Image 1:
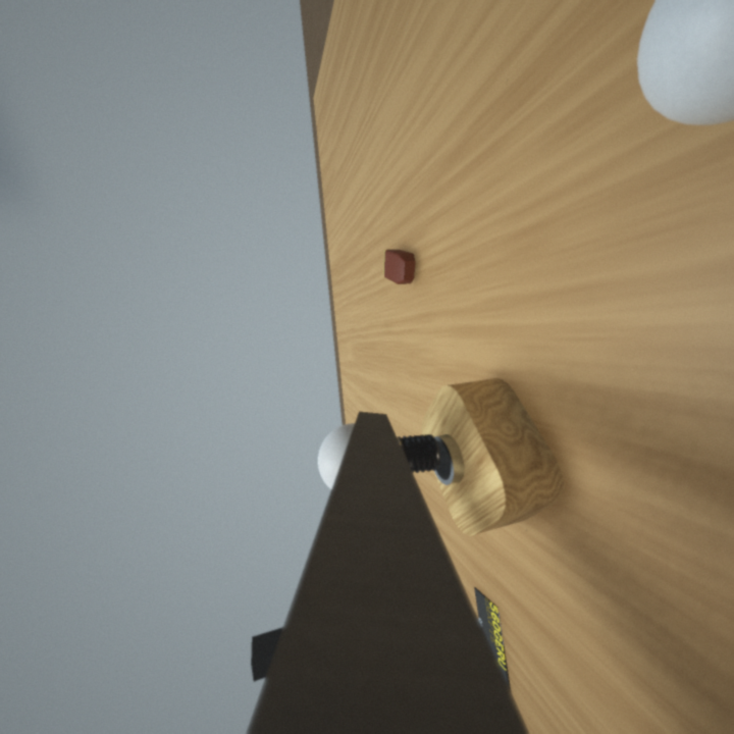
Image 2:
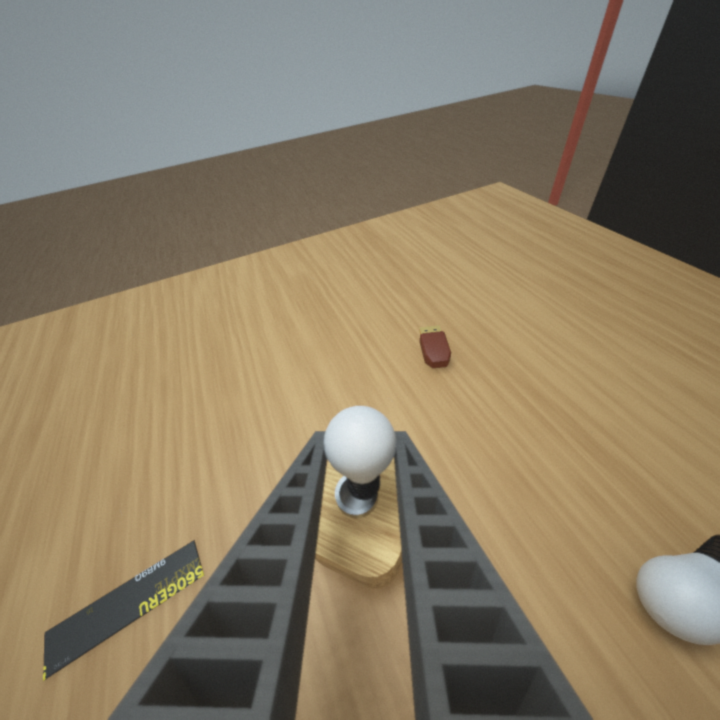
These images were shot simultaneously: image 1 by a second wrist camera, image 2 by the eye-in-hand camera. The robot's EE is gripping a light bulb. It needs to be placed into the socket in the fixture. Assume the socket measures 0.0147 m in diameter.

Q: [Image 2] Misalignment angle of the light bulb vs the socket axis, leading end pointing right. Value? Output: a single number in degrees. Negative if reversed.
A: -3
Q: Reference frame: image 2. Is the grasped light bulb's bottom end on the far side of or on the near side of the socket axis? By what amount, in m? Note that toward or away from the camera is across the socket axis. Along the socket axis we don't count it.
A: far side, 0.001 m
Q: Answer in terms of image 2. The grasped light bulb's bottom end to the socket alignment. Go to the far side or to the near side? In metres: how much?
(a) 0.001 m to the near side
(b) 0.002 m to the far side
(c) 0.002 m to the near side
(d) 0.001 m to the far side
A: a
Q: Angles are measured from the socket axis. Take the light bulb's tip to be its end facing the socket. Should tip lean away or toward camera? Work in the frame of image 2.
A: away
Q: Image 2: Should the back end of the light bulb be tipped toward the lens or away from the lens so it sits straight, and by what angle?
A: Toward the lens, 5°
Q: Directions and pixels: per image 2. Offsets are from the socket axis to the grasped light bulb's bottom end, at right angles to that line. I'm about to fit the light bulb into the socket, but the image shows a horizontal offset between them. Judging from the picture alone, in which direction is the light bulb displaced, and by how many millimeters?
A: Right, 4 mm.
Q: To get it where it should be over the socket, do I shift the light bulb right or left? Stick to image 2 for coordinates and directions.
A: left
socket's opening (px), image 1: (440, 460)
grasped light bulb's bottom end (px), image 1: (432, 452)
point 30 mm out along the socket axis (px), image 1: (365, 476)
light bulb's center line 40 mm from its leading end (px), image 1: (326, 462)
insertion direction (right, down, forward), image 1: [0.95, -0.12, 0.28]
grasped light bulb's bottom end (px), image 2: (363, 485)
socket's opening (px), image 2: (356, 492)
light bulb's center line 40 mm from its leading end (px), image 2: (358, 424)
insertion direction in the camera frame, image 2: [0.10, 0.68, 0.73]
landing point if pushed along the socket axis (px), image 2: (364, 488)
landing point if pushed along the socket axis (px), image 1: (440, 450)
